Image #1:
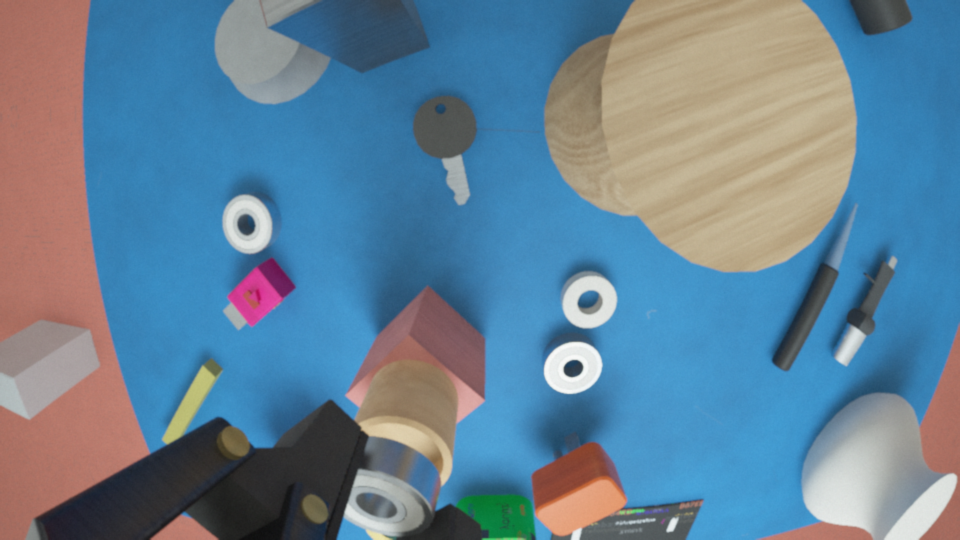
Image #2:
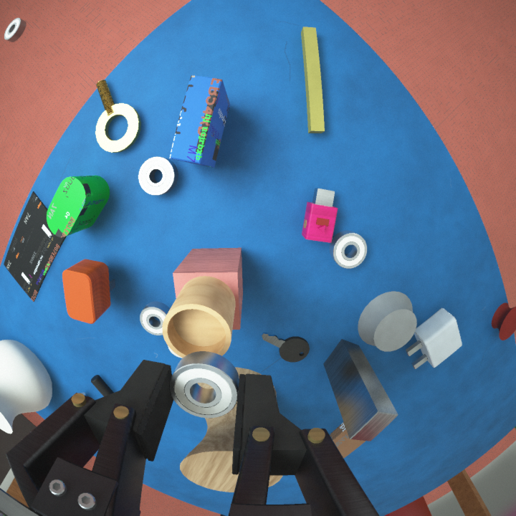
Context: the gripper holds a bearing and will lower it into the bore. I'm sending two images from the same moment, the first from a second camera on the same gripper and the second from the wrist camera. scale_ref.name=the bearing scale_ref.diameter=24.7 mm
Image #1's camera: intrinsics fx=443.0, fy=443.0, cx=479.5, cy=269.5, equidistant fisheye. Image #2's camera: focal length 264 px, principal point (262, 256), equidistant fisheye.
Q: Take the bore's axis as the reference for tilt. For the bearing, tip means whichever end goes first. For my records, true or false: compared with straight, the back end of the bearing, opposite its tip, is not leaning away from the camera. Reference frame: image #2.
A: True
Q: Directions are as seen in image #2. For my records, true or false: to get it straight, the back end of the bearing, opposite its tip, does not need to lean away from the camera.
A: False
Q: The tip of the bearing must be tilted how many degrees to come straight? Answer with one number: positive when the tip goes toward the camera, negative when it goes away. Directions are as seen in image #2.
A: +9°
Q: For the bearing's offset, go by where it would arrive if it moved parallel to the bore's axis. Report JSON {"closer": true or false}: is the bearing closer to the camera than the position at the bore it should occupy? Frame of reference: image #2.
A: {"closer": false}
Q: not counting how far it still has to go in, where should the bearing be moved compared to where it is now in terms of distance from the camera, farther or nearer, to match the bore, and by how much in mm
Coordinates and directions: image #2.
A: nearer, 6.5 mm
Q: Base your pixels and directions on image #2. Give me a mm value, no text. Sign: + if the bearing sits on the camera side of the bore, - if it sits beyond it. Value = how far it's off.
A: -6.5
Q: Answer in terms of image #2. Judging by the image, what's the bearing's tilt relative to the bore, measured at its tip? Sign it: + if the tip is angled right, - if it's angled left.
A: 4°
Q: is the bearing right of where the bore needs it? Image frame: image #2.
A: yes
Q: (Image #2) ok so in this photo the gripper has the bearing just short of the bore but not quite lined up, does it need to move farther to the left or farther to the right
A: farther to the left
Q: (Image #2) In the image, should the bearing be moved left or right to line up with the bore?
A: Left
